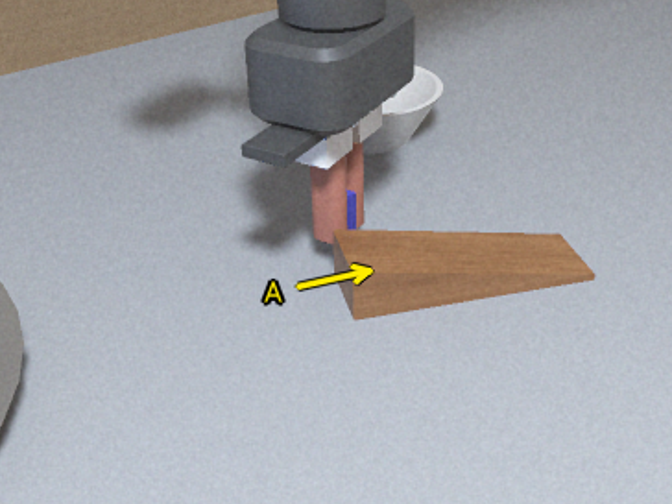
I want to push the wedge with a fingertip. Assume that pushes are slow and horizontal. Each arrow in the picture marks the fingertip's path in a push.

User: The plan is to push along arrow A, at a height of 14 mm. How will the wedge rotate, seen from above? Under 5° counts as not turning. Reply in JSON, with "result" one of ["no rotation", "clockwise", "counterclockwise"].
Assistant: {"result": "no rotation"}
